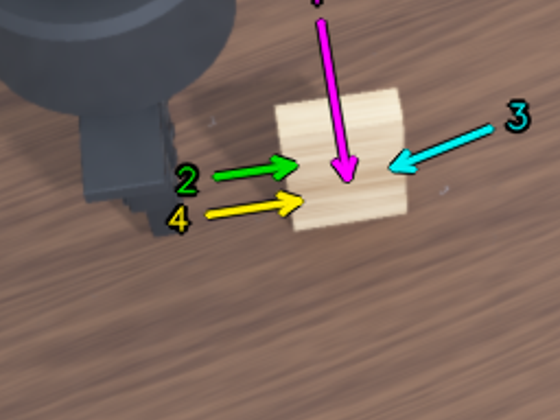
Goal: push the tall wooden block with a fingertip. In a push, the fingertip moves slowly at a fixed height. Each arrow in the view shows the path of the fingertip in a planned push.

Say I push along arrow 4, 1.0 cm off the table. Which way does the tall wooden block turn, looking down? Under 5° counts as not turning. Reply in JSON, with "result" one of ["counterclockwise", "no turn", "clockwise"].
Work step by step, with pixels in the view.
The push goes from (208, 214) to (298, 201).
In the view, it goes mostly right.
The center of mass is at (343, 162). Projected to the push's height, it's at (347, 193).
The push's line passes through the center of mass.
Pushing right, through the center of mass, slides it with almost no turn.
Answer: {"result": "no turn"}
